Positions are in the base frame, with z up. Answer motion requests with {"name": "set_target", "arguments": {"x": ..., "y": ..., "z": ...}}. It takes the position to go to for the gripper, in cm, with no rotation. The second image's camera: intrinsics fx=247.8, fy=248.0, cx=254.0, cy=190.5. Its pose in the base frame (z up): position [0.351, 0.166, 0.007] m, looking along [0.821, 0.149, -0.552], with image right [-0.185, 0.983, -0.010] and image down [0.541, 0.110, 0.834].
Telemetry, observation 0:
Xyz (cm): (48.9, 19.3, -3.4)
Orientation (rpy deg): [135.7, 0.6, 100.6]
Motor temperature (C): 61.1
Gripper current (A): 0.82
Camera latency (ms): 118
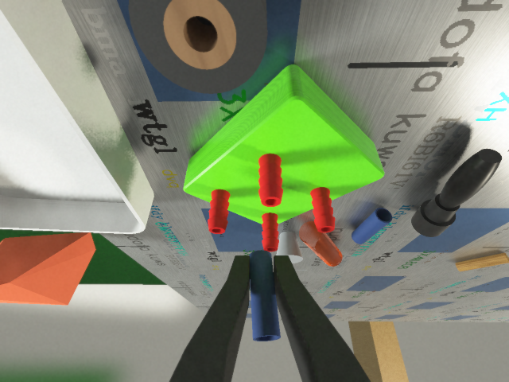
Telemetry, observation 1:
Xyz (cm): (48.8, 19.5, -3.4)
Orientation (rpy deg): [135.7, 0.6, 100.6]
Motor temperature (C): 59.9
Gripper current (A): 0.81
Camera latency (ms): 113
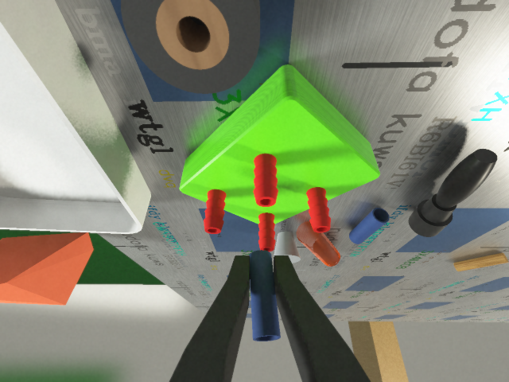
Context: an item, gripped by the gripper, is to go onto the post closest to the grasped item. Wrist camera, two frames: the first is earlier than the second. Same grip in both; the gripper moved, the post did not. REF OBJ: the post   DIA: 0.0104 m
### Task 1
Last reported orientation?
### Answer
[135.7, 0.6, 100.6]
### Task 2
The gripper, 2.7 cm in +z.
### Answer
{"name": "set_target", "arguments": {"x": 48.8, "y": 19.5, "z": -0.7}}
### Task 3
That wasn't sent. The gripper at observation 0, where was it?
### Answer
(48.9, 19.3, -3.4)
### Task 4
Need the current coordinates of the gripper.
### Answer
(48.8, 19.5, -3.4)
